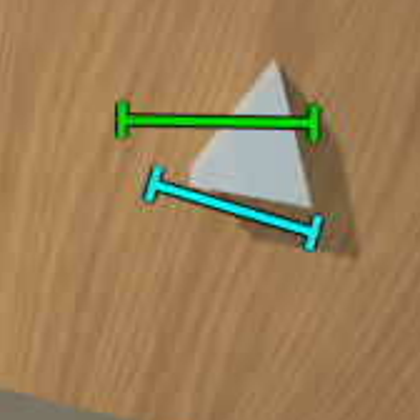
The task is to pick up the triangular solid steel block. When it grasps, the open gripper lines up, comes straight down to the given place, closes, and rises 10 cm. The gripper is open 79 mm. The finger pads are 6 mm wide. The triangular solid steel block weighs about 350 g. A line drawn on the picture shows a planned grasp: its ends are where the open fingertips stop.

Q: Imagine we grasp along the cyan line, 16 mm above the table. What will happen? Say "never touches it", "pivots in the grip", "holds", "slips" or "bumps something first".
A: never touches it
